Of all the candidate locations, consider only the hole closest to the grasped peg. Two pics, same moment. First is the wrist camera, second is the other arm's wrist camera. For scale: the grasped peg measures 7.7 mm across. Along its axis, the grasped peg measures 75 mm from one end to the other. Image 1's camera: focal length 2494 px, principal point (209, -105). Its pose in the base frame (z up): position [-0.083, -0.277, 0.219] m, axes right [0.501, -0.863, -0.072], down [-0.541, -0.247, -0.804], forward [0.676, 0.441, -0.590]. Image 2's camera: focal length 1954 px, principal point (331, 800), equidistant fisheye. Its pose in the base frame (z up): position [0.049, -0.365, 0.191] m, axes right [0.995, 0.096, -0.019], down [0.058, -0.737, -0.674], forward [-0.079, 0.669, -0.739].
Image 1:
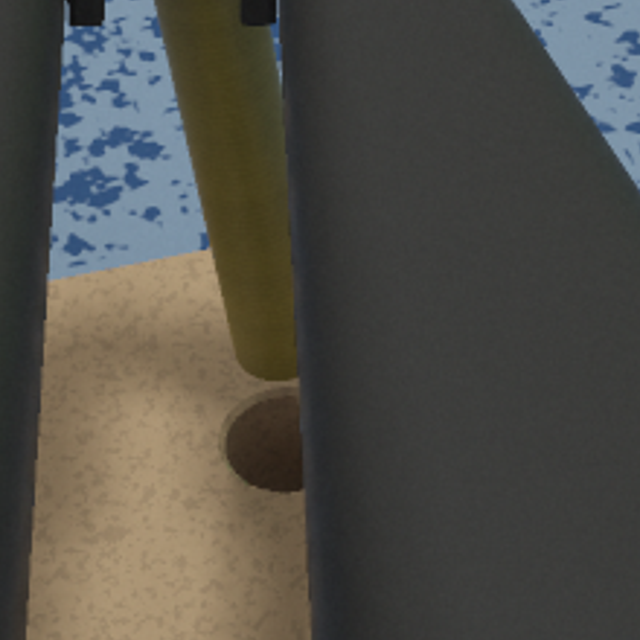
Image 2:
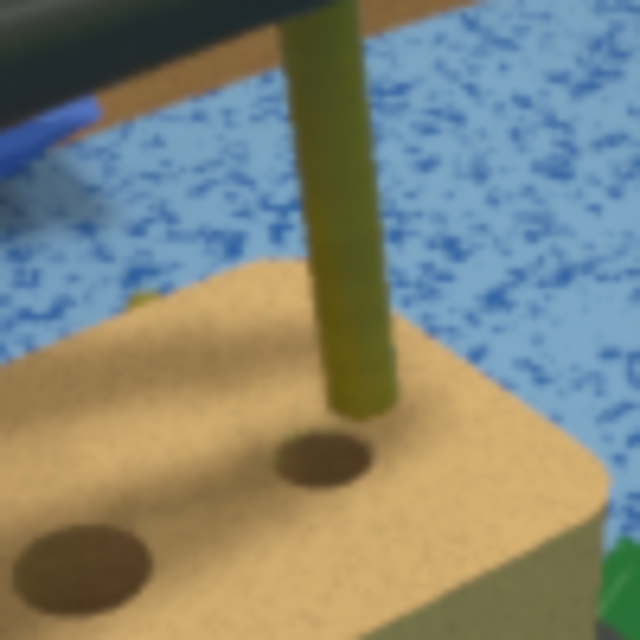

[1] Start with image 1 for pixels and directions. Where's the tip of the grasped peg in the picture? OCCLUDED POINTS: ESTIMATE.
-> (283, 350)
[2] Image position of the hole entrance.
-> (286, 438)
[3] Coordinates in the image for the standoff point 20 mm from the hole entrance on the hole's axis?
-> (272, 257)
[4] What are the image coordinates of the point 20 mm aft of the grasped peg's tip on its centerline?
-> (246, 175)
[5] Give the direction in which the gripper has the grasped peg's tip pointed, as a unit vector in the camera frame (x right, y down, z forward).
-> [0.15, 0.76, 0.63]
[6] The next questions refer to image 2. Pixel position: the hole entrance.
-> (322, 456)
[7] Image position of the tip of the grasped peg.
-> (363, 405)
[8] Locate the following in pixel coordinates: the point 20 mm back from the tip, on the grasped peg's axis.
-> (343, 233)
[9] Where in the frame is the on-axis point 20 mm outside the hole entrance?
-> (317, 293)
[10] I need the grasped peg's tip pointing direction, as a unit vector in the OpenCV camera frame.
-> [0.10, 0.71, 0.70]
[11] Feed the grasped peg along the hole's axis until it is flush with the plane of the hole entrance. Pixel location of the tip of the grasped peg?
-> (363, 444)
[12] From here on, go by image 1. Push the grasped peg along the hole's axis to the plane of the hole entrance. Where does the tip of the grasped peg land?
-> (286, 394)
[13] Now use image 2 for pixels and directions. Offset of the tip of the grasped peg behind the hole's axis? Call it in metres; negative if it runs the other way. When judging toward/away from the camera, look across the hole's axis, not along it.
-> 0.0018
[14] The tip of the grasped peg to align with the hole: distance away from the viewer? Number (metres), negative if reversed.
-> -0.0018
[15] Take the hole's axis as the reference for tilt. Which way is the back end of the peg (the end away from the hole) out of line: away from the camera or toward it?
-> Away from the camera
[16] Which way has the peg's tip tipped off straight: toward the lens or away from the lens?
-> Toward the lens, by 3°.
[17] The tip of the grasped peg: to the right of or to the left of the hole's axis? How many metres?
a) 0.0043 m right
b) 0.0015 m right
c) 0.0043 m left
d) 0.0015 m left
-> a
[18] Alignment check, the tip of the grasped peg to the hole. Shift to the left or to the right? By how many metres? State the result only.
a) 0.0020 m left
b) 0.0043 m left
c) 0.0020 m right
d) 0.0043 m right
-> b
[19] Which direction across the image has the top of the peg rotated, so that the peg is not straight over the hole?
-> Left
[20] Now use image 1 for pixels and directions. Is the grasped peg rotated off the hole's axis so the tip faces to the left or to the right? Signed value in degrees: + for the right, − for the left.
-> 5
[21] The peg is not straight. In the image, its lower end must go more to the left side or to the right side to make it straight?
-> left
